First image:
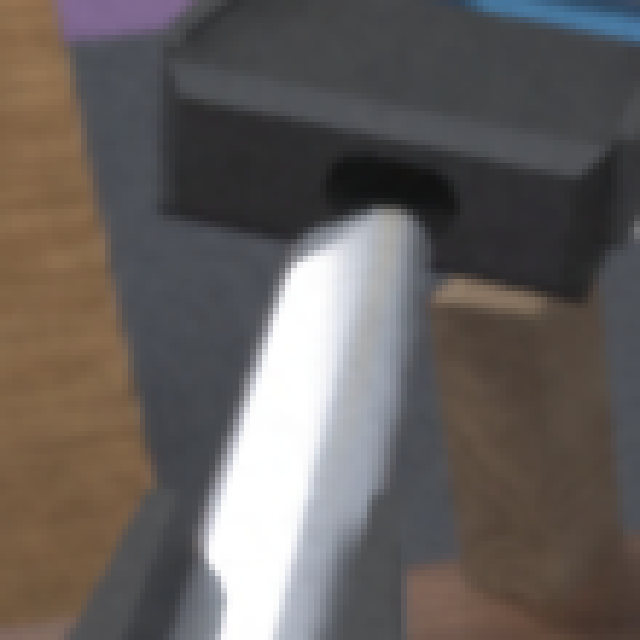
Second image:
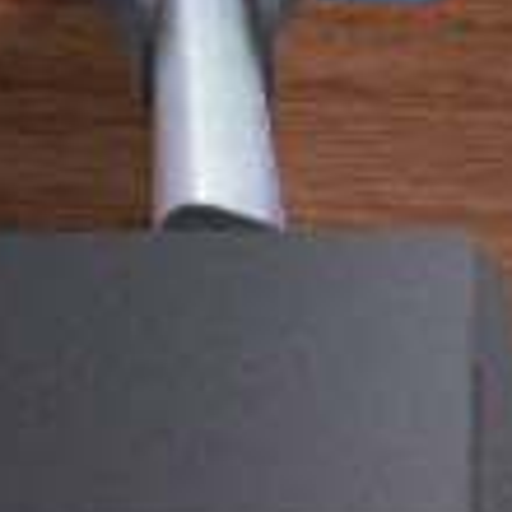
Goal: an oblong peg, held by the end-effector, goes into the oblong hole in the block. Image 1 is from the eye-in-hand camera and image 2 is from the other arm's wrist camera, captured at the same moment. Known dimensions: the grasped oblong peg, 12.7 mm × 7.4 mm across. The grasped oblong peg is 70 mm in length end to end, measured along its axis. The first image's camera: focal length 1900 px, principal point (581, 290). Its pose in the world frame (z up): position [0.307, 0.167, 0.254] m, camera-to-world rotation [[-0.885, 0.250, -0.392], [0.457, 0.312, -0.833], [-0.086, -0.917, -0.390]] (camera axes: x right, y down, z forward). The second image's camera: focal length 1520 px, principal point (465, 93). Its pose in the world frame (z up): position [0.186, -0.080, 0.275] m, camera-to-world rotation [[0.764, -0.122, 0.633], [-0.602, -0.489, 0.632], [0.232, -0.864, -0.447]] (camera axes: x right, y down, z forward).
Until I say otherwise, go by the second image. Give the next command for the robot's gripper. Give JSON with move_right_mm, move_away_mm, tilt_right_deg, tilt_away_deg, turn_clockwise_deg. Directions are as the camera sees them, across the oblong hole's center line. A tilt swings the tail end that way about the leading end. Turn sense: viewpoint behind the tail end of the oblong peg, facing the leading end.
{"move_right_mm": -0.2, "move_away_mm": -1.8, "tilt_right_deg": 9, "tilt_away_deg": -6, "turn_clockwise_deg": 27}
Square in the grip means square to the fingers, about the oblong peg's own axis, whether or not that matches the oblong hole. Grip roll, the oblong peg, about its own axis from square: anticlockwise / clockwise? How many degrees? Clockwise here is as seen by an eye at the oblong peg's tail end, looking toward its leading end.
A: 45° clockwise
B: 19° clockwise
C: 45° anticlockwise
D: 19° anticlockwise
D
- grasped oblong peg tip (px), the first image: (359, 258)
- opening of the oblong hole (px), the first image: (391, 197)
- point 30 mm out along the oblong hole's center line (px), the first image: (287, 331)
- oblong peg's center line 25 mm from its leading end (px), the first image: (321, 407)
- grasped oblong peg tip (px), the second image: (223, 244)
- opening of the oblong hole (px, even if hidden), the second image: (209, 293)
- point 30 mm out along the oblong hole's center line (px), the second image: (249, 127)
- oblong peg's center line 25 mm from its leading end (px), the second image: (213, 129)
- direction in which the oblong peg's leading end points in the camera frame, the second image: [0.18, 0.41, -0.89]
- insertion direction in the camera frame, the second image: [0.01, 0.47, -0.88]
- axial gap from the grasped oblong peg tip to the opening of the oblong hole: 10 mm
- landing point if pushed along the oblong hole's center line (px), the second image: (207, 310)
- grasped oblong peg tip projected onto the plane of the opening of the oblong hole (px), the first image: (391, 215)
